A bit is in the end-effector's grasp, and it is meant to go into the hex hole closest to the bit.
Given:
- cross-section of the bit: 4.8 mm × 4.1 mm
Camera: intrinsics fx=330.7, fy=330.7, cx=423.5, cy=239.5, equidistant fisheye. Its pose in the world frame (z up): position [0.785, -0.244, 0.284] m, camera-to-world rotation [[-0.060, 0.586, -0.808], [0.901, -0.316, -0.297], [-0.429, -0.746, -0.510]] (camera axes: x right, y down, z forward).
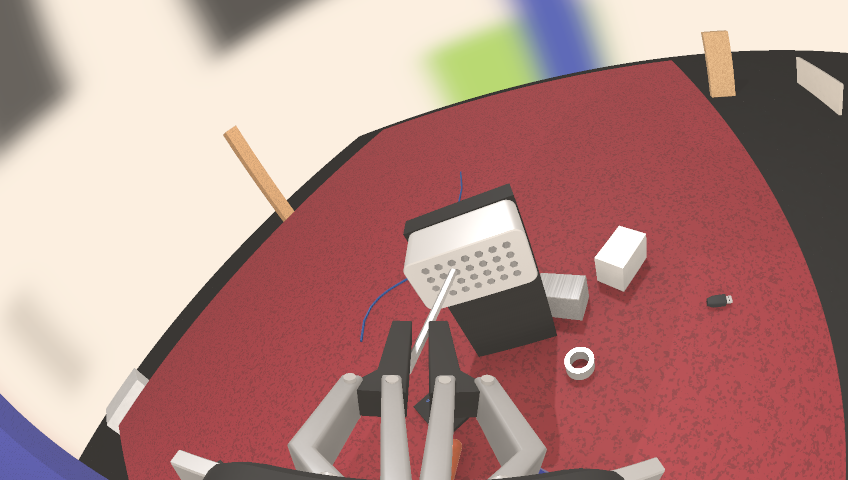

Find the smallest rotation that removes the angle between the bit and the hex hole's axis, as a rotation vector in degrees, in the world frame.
[0, 2, 20]

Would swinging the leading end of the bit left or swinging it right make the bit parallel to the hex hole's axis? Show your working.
Leading end at (453, 270)
50 mm back along its center line: (421, 340)
If it were straight, that would be at (454, 339)
The difference has a component of 33.5 px left
At about 2.06 px/mm, that's 33.5 / 2.06 = 16.3 mm
Its back end leans asin(16.3 / 50) = 19° that way, so its leading end points right
Final answer: Left

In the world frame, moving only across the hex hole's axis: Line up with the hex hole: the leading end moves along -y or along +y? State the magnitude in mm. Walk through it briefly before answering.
Move right ≈ -1.2 mm, along [0.00, 0.93, -0.37]
Move farther from the camera ≈ -1.1 mm, along [0.00, -0.37, -0.93]
y: -1.2 × 0.93 + -1.1 × -0.37 = -0.7 mm
Final answer: -y, 0.7 mm

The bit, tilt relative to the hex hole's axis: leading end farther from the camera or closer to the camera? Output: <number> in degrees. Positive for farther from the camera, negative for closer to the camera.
-6

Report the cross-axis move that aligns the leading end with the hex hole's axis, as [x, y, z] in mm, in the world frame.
[0.0, -0.7, 1.5]

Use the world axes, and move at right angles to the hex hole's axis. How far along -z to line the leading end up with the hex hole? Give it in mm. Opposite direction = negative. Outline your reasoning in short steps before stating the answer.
Move right ≈ -1.2 mm, along [0.00, 0.93, -0.37]
Move farther from the camera ≈ -1.1 mm, along [0.00, -0.37, -0.93]
z: -1.2 × -0.37 + -1.1 × -0.93 = 1.5 mm
Final answer: -1.5
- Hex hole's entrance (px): (451, 263)
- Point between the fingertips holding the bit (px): (420, 332)
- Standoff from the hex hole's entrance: 5.8 mm
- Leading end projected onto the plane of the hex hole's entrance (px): (453, 264)
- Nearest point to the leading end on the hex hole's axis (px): (451, 269)
